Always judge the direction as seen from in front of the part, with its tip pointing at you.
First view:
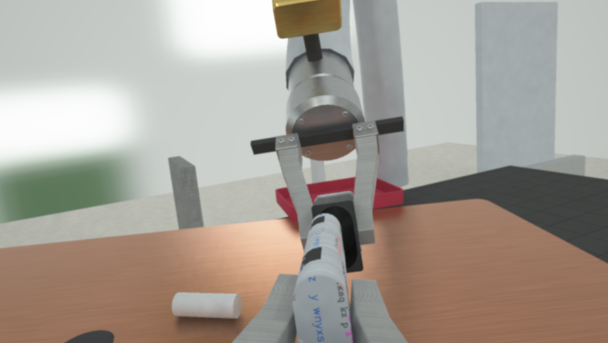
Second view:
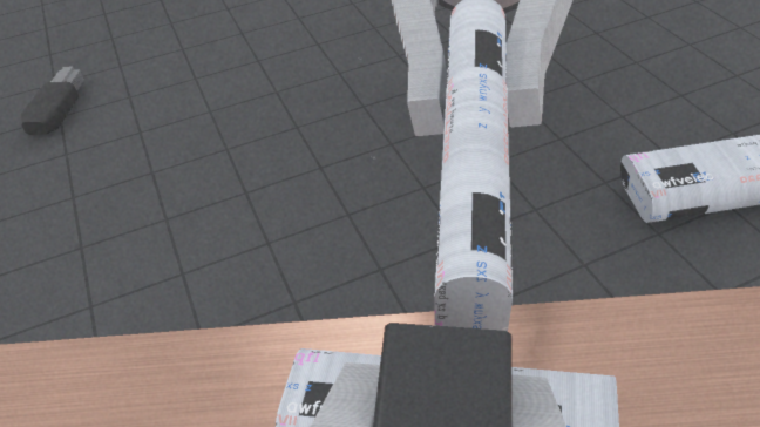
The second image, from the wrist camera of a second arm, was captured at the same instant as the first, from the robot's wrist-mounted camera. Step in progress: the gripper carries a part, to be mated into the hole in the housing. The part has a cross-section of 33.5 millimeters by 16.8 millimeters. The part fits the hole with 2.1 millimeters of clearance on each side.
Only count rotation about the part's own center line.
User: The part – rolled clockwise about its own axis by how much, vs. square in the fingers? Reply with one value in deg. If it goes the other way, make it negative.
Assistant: 11

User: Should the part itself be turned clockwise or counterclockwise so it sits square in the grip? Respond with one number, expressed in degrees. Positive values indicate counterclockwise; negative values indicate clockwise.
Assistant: 11
